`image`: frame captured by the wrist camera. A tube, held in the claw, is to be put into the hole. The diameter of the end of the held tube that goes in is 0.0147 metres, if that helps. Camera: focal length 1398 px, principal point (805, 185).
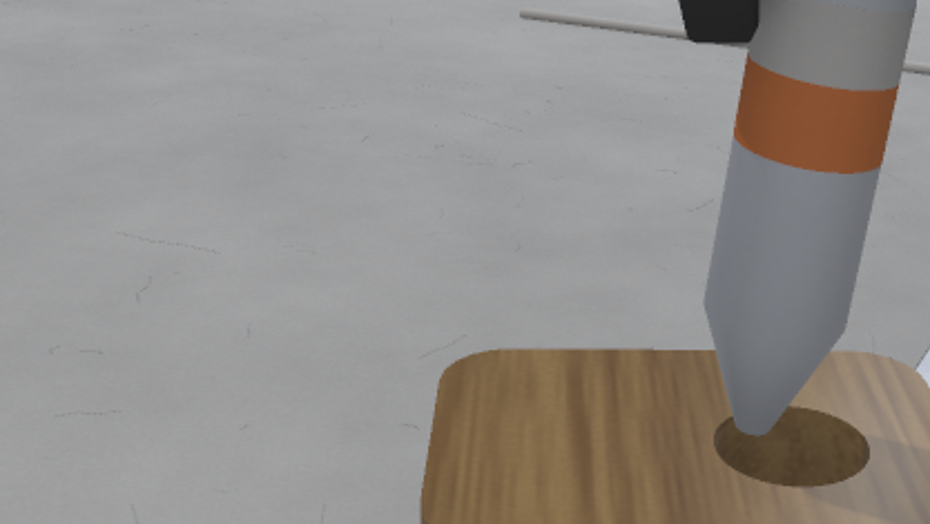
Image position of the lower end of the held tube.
(752, 426)
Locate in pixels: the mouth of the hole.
(791, 444)
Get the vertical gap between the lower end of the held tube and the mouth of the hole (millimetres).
1.8 mm
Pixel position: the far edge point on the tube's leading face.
(753, 417)
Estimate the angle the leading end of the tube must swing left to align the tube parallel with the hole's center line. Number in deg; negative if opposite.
-5
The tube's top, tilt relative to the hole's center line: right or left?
Right
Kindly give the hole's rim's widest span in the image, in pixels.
157 px
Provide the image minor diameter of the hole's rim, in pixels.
79 px
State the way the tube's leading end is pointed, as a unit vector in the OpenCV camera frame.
[-0.19, 0.93, 0.32]
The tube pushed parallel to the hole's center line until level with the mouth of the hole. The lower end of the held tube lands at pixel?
(751, 441)
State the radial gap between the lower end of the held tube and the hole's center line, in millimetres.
4.3 mm
